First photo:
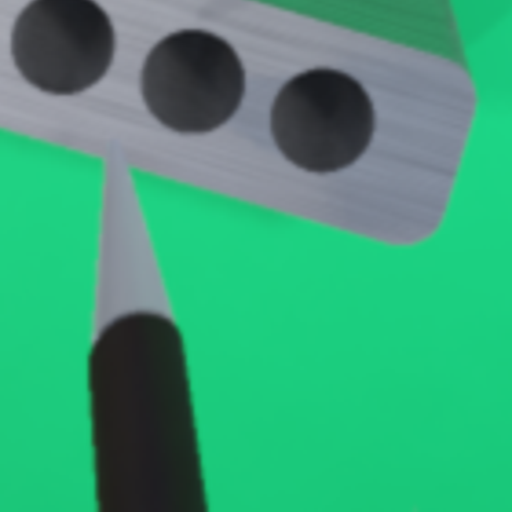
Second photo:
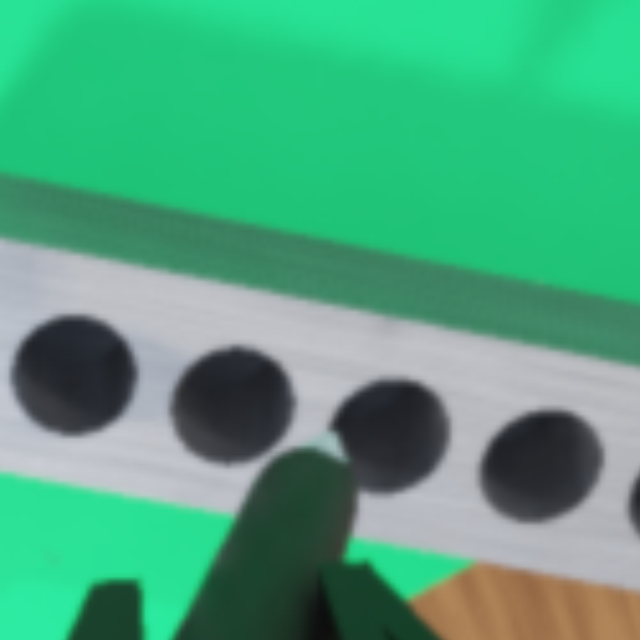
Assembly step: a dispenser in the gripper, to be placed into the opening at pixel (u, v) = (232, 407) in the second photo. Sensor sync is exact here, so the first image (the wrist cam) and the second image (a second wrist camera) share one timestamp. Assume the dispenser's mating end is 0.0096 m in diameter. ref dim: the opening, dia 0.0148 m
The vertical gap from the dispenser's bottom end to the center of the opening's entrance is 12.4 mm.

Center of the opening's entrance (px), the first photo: (192, 81)
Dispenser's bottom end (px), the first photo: (113, 144)
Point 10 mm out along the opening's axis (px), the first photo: (188, 131)
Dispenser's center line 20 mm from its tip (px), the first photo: (129, 295)
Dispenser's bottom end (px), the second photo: (328, 439)
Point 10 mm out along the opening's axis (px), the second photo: (239, 440)
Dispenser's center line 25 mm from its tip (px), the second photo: (306, 496)
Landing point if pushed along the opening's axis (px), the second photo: (315, 399)
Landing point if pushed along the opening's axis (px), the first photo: (124, 82)
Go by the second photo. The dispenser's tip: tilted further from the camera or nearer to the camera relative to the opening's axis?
Further
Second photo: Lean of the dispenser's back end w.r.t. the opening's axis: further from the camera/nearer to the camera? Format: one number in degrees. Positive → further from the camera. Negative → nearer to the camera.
-13
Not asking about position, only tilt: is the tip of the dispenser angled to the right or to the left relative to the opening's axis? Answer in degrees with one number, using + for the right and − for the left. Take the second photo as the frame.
9
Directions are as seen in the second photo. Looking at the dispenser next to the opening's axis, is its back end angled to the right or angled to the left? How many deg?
9 degrees left
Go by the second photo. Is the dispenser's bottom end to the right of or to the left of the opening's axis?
Right
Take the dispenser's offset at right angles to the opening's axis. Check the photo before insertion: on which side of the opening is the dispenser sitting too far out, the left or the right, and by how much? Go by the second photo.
The right, 9.5 mm
